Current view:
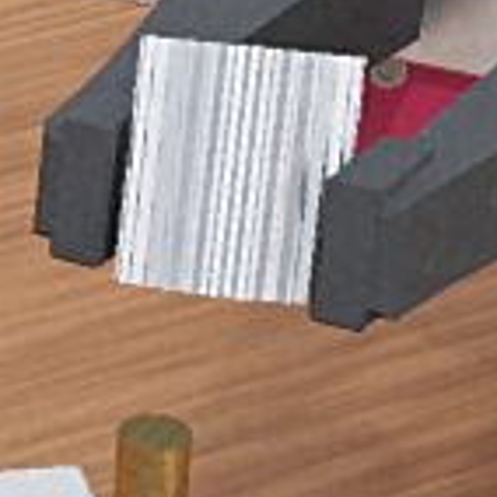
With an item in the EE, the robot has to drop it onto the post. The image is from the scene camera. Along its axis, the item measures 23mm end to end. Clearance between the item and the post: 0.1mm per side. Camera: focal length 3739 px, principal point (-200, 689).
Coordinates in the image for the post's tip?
(155, 432)

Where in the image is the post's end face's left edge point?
(117, 429)

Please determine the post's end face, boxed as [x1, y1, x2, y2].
[117, 414, 192, 450]

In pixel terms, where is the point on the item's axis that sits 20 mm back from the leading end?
(249, 79)

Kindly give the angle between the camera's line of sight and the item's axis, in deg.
86°

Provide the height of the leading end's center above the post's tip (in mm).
12 mm

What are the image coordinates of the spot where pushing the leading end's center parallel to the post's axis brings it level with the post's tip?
(214, 400)

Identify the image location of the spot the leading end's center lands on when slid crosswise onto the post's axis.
(164, 320)

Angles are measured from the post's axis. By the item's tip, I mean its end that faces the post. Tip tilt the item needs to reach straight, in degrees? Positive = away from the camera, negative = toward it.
+23°

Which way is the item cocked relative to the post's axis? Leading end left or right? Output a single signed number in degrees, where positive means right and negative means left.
-2

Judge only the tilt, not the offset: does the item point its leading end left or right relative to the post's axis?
Left

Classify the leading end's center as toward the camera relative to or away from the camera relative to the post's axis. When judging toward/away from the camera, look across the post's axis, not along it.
Away

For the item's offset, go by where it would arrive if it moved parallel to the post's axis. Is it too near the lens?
No
